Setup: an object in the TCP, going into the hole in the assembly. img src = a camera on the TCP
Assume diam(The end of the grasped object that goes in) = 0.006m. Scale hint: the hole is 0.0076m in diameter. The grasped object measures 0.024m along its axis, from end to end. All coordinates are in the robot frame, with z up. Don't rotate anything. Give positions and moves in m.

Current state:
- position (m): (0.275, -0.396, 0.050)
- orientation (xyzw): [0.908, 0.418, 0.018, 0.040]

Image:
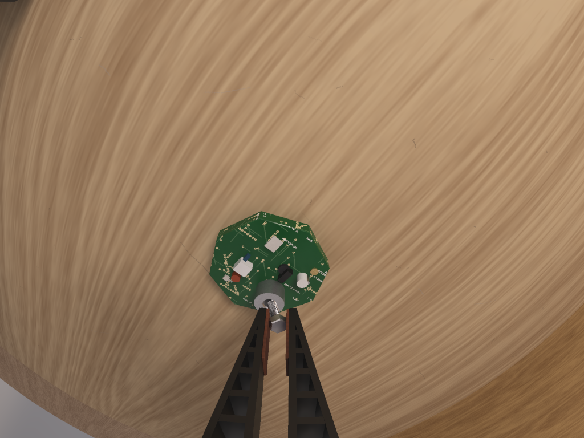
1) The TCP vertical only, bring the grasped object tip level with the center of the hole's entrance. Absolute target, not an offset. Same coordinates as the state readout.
(0.275, -0.396, 0.037)
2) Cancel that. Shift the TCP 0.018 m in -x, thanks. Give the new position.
(0.257, -0.396, 0.050)
